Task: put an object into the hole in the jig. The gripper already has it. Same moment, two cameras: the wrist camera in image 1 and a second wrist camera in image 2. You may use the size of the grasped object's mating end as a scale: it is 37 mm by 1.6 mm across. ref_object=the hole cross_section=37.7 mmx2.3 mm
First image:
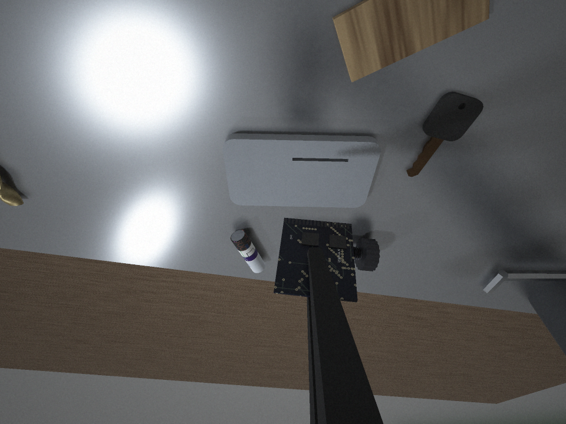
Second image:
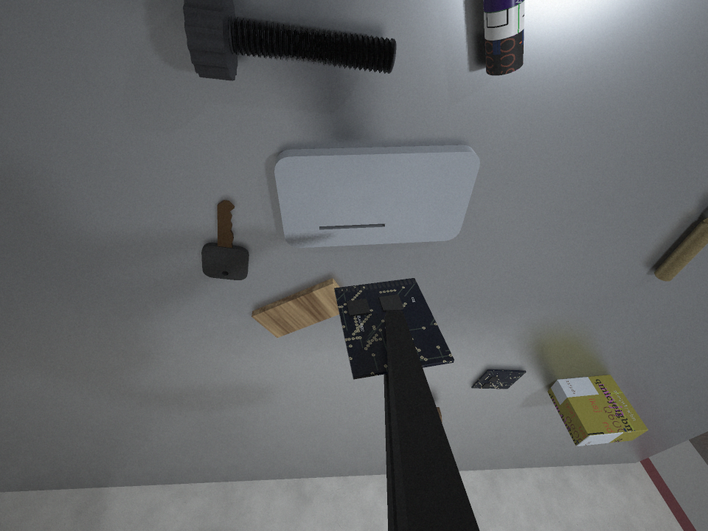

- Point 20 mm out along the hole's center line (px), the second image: [355, 249]
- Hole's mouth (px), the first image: [320, 159]
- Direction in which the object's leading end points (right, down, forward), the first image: [0.11, -0.73, 0.67]
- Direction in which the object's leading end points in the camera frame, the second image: [-0.19, -0.64, 0.74]
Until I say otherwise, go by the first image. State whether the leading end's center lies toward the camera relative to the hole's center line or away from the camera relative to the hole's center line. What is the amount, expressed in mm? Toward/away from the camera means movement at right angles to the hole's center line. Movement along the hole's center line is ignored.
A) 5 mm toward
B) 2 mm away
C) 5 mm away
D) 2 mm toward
C
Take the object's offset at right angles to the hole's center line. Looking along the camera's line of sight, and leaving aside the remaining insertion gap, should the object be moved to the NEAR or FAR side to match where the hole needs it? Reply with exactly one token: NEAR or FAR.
NEAR
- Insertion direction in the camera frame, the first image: [0.02, -0.70, 0.72]
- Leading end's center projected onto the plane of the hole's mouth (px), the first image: [311, 167]
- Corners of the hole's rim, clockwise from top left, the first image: [292, 157], [348, 158], [348, 161], [292, 160]
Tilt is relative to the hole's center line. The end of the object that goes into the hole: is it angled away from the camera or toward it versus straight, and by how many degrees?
Toward the camera, 2.2°
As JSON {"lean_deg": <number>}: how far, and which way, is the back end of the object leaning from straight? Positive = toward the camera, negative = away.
{"lean_deg": -2.2}
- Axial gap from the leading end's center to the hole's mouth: 52 mm
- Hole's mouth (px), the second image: [352, 226]
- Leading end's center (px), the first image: [317, 221]
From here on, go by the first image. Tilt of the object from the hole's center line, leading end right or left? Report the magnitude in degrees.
Right, 6.1°
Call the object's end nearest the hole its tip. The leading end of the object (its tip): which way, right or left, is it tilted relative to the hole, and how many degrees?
Right, 6.1°
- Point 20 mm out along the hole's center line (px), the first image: [323, 177]
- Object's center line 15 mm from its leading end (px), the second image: [383, 308]
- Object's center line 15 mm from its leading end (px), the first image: [316, 243]
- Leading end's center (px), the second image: [374, 283]
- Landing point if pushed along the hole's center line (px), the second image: [362, 216]
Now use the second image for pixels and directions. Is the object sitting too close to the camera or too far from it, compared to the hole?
Too close
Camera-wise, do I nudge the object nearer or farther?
farther
